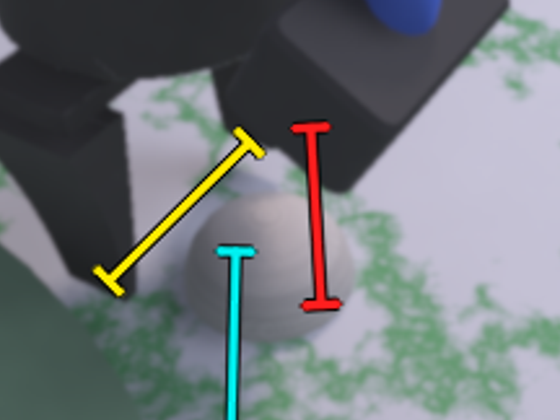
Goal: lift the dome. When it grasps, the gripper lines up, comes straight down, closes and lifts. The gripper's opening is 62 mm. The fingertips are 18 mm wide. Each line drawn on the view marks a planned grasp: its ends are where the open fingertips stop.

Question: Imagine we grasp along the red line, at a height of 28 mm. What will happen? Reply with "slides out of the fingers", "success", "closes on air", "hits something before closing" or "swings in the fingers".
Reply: closes on air
